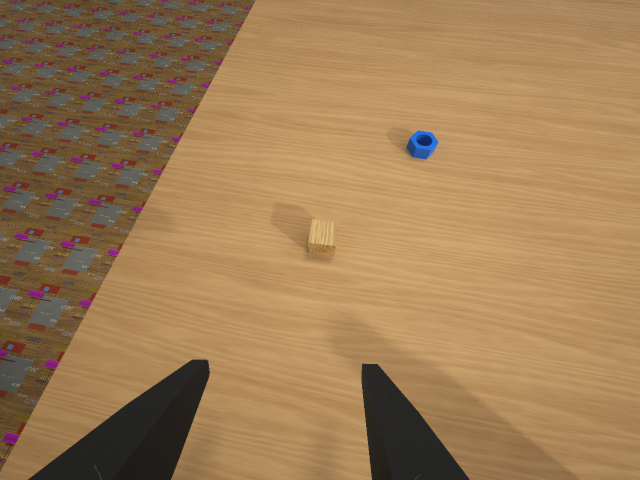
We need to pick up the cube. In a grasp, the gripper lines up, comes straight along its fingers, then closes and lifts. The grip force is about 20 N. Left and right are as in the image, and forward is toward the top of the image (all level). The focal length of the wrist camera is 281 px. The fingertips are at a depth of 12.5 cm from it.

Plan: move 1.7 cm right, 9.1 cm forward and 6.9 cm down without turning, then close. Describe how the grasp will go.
The fingers miss it, and close on air.

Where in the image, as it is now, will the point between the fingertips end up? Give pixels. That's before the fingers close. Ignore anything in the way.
[322, 248]

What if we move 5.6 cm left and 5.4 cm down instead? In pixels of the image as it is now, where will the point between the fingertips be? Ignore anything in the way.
[205, 371]

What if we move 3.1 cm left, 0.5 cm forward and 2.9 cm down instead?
[234, 360]
